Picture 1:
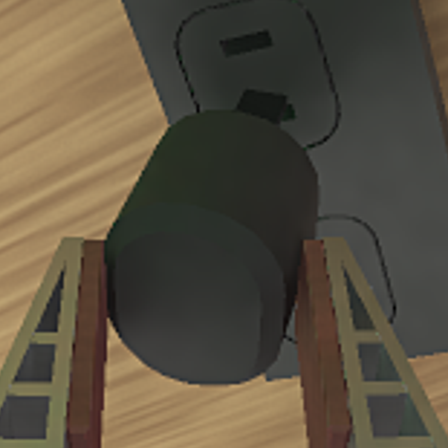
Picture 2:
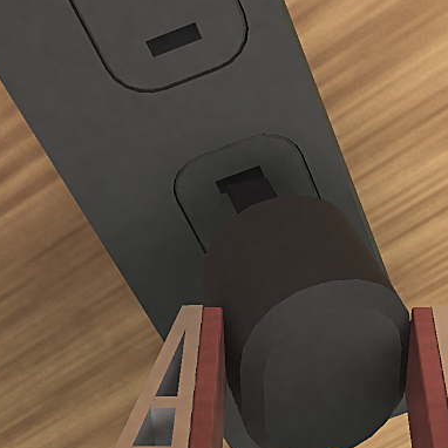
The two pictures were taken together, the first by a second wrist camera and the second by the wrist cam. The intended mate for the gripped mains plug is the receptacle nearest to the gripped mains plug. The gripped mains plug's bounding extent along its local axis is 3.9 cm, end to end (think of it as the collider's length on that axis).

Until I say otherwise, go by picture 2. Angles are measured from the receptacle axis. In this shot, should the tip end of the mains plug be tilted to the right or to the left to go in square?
It should be tilted to the right.

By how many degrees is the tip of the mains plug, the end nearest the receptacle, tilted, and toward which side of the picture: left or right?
10° to the left

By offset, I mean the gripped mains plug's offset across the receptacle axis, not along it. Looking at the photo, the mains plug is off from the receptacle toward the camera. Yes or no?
Yes

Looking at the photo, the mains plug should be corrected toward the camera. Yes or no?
No

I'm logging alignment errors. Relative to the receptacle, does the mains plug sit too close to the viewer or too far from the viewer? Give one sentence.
It sits too close to the viewer.

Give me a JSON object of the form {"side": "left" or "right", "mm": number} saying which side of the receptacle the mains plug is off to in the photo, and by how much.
{"side": "left", "mm": 1}

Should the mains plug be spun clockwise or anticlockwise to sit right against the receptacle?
anticlockwise

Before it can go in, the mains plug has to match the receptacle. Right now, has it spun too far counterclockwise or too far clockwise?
clockwise

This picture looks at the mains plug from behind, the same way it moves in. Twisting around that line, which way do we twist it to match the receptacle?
Counterclockwise.

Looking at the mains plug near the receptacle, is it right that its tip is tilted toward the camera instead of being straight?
No
